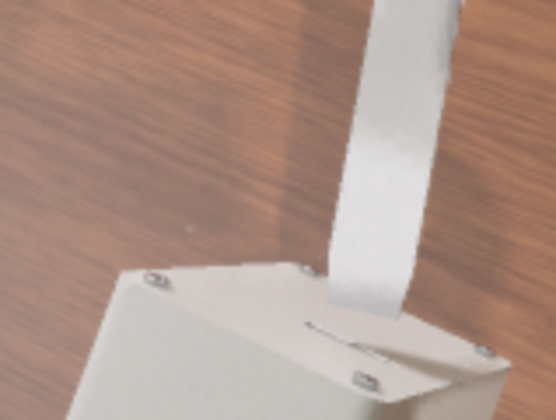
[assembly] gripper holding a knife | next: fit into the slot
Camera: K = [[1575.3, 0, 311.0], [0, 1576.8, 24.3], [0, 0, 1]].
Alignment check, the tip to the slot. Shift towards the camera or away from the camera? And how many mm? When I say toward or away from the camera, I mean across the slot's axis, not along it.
Hard to tell from this view: somewhere between 6.0 mm towards and 7.0 mm away. A closer look or another angle would help.
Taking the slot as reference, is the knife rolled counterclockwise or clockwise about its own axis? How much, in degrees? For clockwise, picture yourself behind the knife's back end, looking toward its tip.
0°
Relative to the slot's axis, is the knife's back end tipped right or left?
left
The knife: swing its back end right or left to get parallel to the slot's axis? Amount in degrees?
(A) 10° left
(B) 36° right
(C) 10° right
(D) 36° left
C
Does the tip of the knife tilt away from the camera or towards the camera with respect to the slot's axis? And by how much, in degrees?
3° towards
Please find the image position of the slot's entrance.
(350, 344)
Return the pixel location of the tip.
(362, 311)
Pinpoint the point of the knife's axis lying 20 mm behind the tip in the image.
(383, 194)
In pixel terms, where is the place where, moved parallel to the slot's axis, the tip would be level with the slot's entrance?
(348, 348)
